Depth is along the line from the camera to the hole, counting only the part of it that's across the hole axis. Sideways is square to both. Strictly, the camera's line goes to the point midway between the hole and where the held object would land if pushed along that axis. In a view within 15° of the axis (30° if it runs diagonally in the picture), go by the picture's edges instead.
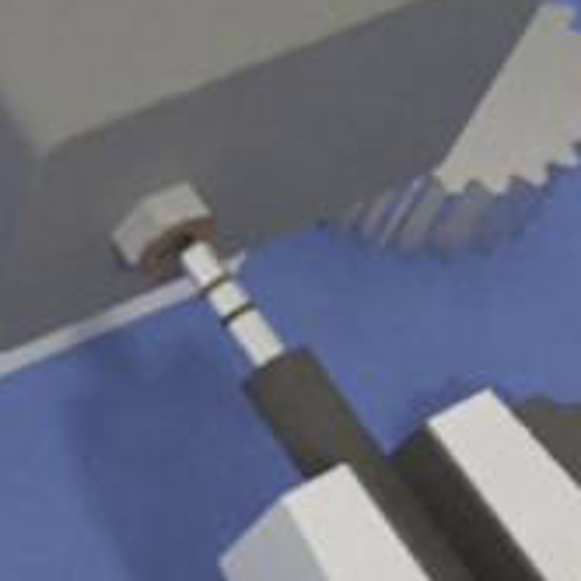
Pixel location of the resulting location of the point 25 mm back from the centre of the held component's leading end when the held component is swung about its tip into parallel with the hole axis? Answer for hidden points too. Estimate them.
[340, 458]

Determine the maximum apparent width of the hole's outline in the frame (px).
42 px

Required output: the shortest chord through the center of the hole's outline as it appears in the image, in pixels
15 px

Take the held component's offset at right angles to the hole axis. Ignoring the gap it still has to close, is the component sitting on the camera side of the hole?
No

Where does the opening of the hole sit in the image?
[175, 245]

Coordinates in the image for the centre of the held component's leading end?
[190, 248]

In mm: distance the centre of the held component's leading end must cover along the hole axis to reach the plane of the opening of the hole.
0.2 mm

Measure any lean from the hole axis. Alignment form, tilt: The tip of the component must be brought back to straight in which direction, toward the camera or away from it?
The tip must be brought back 7° away from the camera.

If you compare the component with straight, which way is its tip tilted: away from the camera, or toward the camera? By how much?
Toward the camera, 7 degrees

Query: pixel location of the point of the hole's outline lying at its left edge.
[158, 257]
